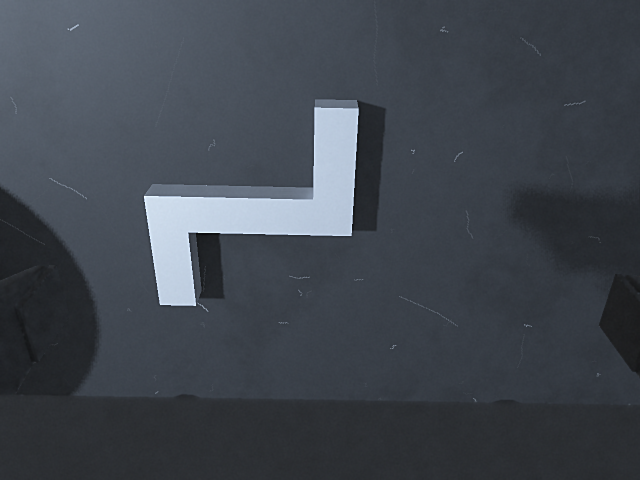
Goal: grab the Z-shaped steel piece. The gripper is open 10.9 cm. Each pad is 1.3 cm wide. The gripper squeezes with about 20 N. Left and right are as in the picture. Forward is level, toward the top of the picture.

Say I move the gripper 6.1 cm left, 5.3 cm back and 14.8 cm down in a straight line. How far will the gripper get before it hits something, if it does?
About 14.6 cm
